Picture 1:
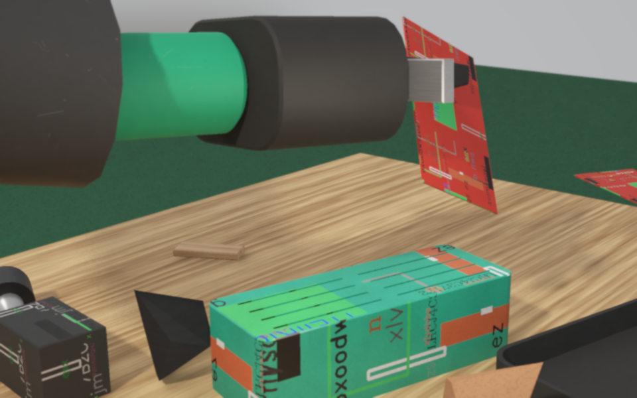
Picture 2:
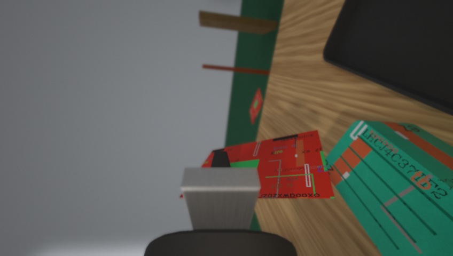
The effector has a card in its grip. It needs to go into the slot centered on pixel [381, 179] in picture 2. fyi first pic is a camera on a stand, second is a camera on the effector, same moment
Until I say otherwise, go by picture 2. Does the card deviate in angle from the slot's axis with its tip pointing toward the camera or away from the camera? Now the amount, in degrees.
toward, 41°
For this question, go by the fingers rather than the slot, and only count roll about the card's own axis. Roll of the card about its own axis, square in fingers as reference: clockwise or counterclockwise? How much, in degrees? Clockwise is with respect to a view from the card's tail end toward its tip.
counterclockwise, 9°
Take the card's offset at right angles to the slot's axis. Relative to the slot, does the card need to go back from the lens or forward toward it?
Back from the lens, 5 mm.
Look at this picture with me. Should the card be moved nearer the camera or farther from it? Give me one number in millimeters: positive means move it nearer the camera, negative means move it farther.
-5 mm
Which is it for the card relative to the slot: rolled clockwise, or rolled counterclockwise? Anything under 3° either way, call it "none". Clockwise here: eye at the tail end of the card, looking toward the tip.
counterclockwise
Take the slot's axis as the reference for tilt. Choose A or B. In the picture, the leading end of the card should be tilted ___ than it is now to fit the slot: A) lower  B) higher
A
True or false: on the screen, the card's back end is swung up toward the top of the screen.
False
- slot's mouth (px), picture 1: [431, 275]
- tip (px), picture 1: [461, 199]
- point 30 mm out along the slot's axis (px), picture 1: [432, 213]
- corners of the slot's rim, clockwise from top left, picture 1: [384, 287], [472, 264], [474, 264], [386, 288]
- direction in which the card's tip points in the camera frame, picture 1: [0.06, 0.90, -0.42]
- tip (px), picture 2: [323, 155]
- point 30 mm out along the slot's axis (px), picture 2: [333, 179]
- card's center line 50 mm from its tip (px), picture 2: [238, 165]
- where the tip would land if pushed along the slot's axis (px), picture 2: [388, 157]
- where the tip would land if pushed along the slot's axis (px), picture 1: [458, 280]
